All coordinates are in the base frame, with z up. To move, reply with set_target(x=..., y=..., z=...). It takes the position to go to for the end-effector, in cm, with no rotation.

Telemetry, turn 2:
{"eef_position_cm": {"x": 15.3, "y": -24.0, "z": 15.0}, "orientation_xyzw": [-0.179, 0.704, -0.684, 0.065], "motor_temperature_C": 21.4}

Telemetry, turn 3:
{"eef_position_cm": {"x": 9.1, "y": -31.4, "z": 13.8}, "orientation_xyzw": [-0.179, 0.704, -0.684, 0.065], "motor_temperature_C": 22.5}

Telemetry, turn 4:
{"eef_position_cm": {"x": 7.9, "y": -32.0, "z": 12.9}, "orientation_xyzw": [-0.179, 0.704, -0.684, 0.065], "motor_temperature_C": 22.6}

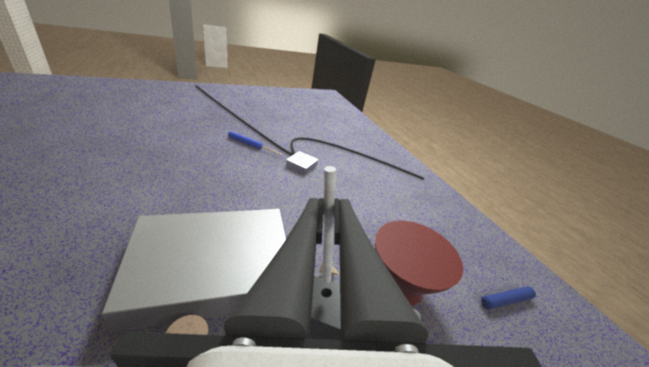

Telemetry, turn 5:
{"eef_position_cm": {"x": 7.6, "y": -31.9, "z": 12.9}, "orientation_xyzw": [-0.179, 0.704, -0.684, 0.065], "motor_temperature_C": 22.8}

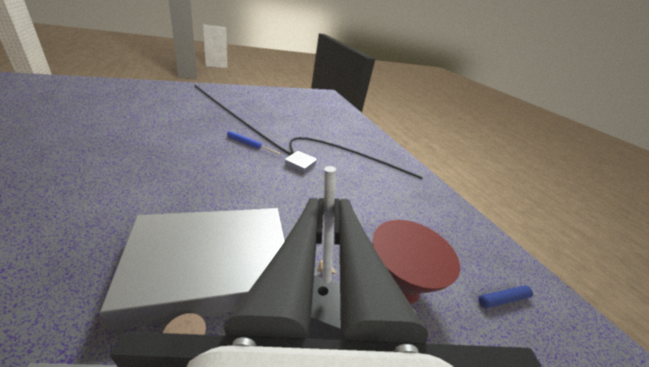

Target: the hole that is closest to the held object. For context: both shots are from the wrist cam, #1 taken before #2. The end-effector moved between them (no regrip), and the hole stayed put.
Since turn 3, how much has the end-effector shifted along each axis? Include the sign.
{"x": -1.5, "y": -0.5, "z": -0.9}
